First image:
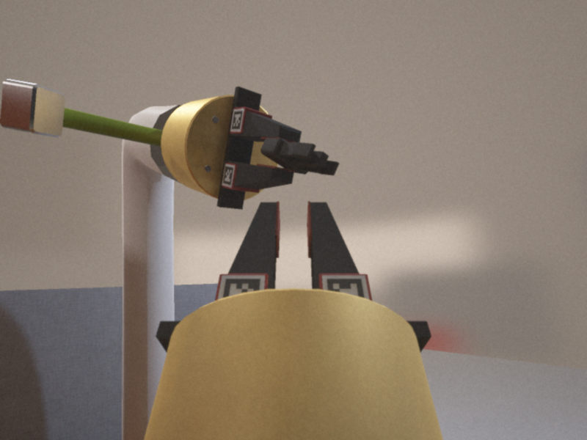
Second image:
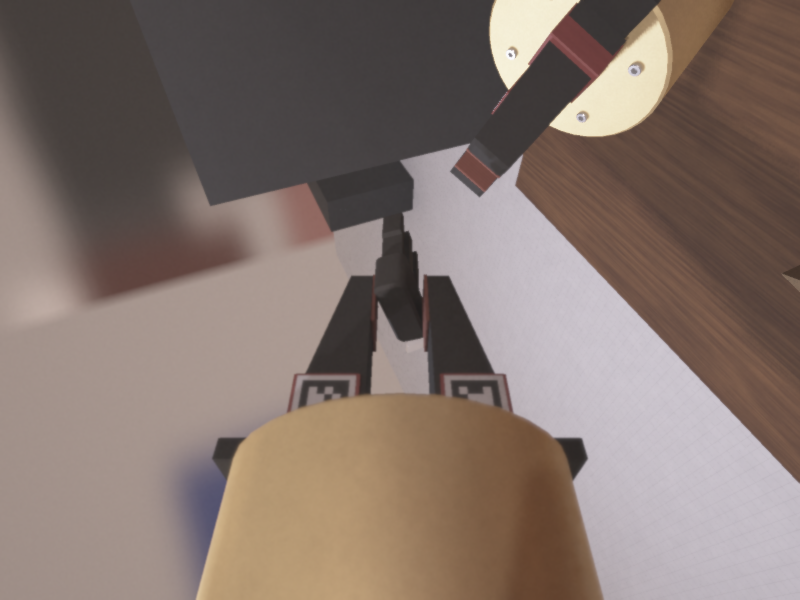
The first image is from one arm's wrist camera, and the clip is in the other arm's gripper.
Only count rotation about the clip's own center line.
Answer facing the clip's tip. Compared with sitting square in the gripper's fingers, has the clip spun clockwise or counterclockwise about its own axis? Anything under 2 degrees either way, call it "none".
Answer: clockwise
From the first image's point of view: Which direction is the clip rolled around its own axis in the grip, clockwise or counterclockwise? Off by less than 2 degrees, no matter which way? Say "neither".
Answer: clockwise
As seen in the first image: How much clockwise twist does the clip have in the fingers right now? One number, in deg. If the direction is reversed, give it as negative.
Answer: 17
